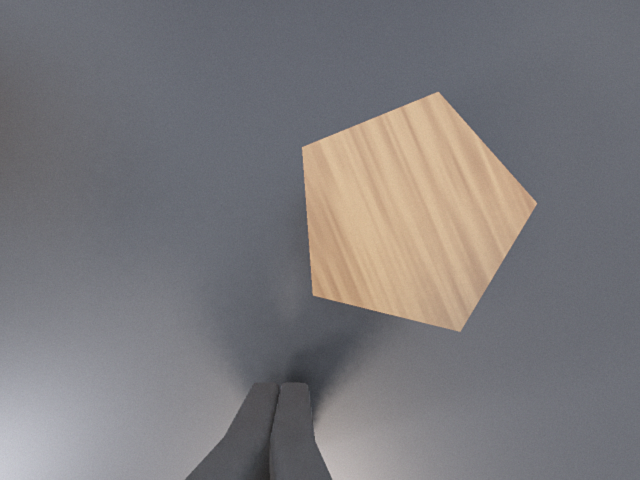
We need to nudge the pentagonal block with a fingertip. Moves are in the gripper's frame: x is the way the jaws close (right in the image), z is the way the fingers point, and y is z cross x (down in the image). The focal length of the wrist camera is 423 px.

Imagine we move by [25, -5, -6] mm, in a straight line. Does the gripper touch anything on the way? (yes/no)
no
